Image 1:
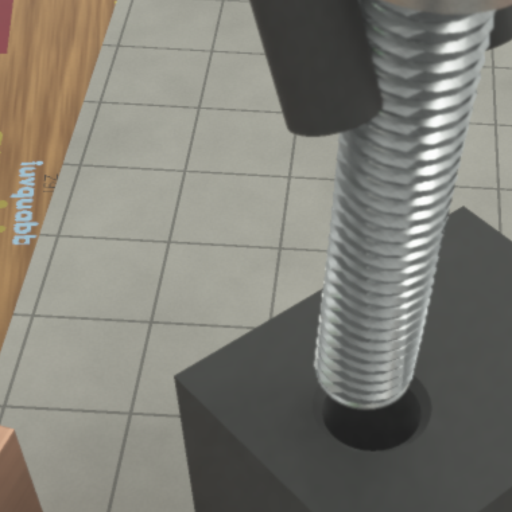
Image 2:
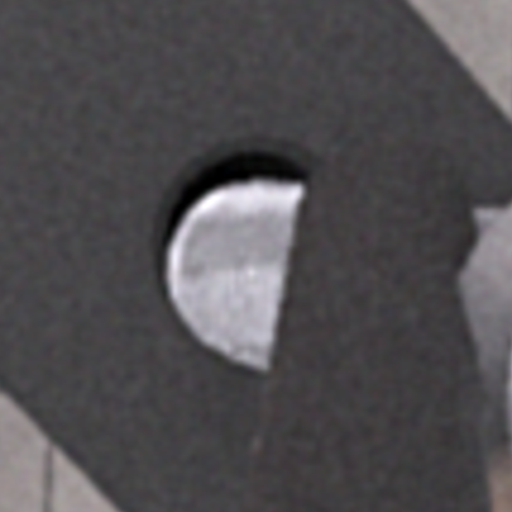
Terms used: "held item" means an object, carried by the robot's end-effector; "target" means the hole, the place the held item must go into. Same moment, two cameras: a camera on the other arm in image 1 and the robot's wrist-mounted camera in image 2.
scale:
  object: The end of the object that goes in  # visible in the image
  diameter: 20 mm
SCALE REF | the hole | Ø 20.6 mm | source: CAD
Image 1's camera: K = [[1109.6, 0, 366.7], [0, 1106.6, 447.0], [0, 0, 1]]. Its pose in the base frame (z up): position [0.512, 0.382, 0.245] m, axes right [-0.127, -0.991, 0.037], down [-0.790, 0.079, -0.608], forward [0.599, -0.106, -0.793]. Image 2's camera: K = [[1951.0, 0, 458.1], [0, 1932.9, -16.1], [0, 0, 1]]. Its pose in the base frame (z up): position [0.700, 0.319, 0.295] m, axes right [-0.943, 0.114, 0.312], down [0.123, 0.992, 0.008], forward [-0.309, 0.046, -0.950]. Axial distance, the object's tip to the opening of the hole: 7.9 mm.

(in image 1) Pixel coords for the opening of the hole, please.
(372, 405)
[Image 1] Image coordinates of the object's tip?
(363, 372)
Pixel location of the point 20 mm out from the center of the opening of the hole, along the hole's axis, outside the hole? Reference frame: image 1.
(376, 339)
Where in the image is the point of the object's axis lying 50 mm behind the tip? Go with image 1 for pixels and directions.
(393, 189)
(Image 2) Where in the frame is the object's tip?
(251, 267)
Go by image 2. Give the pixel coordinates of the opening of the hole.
(255, 239)
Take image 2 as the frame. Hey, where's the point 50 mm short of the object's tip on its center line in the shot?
(411, 310)
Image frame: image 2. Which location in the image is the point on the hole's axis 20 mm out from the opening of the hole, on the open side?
(295, 263)
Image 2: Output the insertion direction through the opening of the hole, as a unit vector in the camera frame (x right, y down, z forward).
[-0.31, -0.01, 0.95]
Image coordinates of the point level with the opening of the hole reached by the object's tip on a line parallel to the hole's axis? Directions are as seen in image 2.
(237, 257)
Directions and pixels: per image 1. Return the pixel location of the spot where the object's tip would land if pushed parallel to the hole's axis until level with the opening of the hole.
(361, 397)
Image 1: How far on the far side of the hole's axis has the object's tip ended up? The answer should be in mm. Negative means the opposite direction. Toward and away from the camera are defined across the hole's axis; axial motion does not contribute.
2.1
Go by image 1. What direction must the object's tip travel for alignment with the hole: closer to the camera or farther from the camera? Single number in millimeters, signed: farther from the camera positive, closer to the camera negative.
-2.1
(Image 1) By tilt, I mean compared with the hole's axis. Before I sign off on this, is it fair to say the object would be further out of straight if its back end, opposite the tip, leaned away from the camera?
No
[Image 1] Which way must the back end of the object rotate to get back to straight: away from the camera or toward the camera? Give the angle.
Away from the camera, 4°
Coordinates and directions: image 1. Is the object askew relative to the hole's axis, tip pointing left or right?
Left
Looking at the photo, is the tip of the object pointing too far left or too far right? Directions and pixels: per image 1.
It's pointing too far left.
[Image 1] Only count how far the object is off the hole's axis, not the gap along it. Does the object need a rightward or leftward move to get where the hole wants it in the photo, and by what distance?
Rightward, 2.2 mm
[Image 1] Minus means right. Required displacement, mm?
-2.2 mm
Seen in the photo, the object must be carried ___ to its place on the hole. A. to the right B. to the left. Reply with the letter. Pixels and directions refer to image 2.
A
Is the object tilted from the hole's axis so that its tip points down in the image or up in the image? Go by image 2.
Down
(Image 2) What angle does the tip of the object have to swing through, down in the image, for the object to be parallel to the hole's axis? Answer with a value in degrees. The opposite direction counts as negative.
-4
